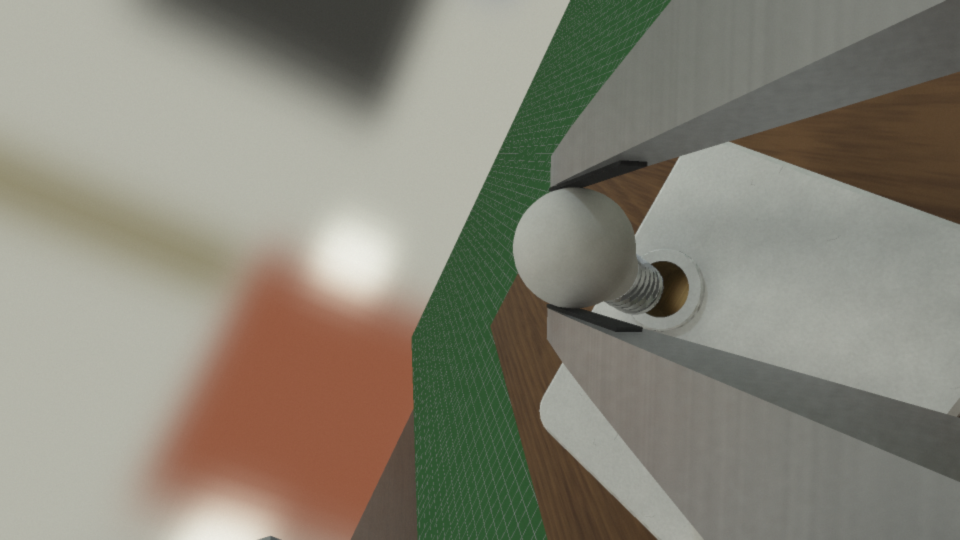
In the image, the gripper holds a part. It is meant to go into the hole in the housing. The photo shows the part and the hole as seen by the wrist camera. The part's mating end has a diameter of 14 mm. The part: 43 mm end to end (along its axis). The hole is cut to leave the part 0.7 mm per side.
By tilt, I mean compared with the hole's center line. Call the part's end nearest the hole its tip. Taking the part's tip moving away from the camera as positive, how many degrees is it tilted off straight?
-3.1°
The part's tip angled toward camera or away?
toward
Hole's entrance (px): (660, 289)
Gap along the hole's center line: 13 mm
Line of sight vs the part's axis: 32.0°
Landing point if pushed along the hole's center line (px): (660, 295)
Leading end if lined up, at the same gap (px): (638, 282)
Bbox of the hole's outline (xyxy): [634, 261, 688, 317]
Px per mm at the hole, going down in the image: 3.7
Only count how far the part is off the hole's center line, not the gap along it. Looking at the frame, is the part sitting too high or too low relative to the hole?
Too low
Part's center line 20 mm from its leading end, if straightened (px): (596, 277)
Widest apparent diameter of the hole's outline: 57 px
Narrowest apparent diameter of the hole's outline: 54 px
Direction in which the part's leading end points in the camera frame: [0.66, 0.32, 0.68]
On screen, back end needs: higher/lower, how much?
Lower, 9.2°
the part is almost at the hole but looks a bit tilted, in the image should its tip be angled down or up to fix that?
its tip should be angled up.
